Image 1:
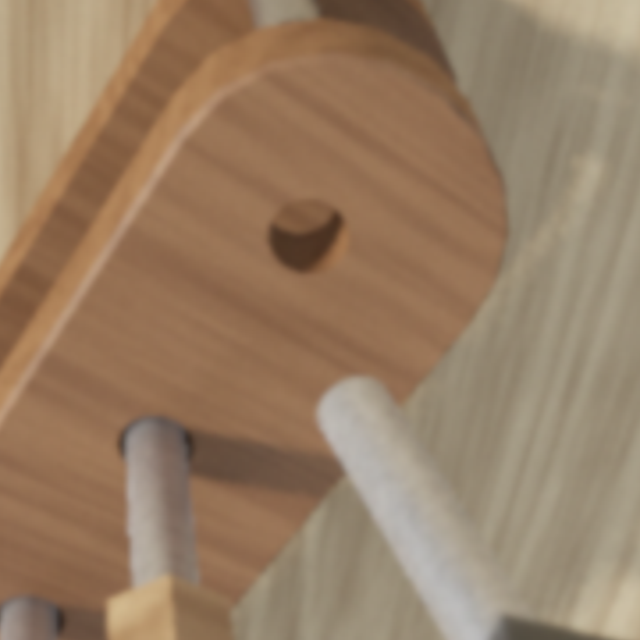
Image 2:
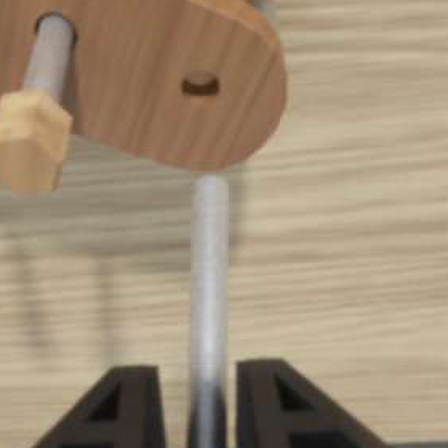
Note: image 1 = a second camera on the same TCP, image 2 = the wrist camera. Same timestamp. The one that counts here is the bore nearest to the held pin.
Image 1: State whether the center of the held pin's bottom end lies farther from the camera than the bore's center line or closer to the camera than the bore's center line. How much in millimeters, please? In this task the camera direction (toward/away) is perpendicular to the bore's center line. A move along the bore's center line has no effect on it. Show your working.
Image 1: tip at [353, 407], bore at [308, 237]
Image 2: tip at [210, 187], bore at [200, 88]
Let g be the gap along the axis, d the offset away from image 1's camera, and s the offset to the right in image 1
s ≈ 0.2 mm
In image 1 it looks 10.1 mm out along the axis: 0.48 g + 0.88 d = 10.1
In image 2 it looks 1.0 mm across the axis (right is positive): -0.92 d + 0.39 s = 1.0
Solving: g = 22.9 mm, d = -1.0 mm
Answer: closer, 1.0 mm
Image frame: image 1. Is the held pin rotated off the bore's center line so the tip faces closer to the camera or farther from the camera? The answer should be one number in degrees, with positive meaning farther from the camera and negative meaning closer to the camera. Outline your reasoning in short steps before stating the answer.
Tip at [353, 407]
10 mm back along its center line: [420, 515]
If it were straight, that would be at [378, 509]
The difference has a component of 18.4 px farther from the camera
At about 13.55 px/mm, that's 18.4 / 13.55 = 1.4 mm
Its rear end leans asin(1.4 / 10) = 8° that way, so its tip points closer to the camera
Answer: -8
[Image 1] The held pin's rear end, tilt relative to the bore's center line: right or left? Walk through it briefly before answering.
Tip at [353, 407]
10 mm back along its center line: [420, 515]
If it were straight, that would be at [378, 509]
The difference has a component of 39.5 px right
At about 17.51 px/mm, that's 39.5 / 17.51 = 2.3 mm
Its rear end leans asin(2.3 / 10) = 13° that way, so its tip points left
Answer: right
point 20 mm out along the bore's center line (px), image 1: [346, 392]
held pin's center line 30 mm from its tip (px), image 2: [207, 412]
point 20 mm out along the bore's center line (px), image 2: [202, 173]
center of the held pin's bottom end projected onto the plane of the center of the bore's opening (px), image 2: [207, 87]
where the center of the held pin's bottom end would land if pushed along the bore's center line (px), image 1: [308, 224]
